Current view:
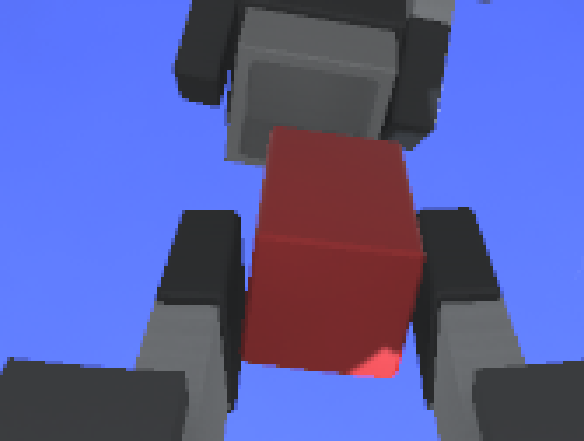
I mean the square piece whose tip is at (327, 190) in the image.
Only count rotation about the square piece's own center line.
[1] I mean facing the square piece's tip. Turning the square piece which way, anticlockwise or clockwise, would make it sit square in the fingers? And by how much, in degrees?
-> 9° clockwise

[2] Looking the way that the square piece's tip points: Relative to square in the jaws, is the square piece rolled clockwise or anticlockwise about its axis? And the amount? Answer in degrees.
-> 9° clockwise

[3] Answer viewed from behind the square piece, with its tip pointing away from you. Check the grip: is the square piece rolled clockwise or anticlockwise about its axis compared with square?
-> Clockwise

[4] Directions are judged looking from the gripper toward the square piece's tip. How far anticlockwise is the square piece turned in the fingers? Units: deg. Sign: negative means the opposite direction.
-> -9

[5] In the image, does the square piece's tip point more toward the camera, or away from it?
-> Away
